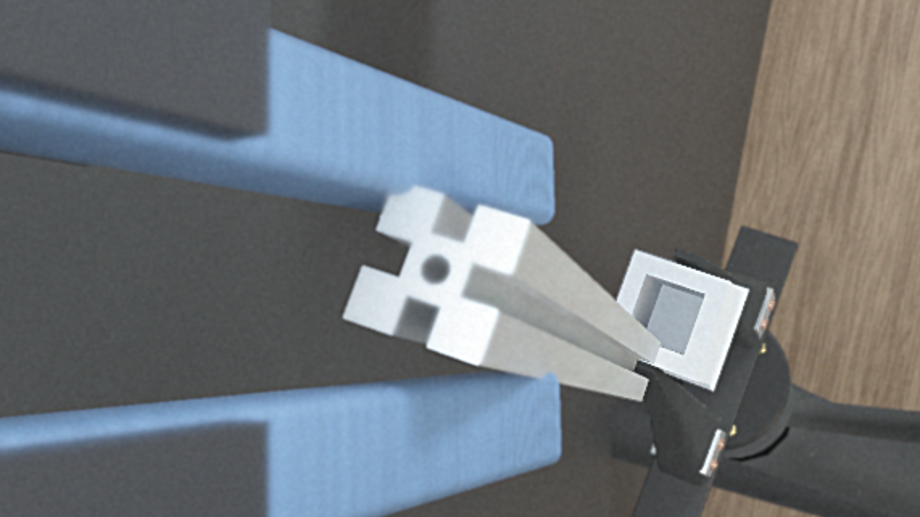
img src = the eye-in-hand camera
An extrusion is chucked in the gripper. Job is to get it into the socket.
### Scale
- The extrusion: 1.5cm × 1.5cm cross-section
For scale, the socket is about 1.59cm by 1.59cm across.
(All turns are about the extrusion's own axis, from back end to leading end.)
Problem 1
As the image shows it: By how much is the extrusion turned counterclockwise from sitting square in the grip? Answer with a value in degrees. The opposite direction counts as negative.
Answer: -20

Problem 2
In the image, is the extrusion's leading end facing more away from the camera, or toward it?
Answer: Away

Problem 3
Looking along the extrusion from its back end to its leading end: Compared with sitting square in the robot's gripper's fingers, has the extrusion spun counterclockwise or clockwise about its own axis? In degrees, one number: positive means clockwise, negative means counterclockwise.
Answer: +20
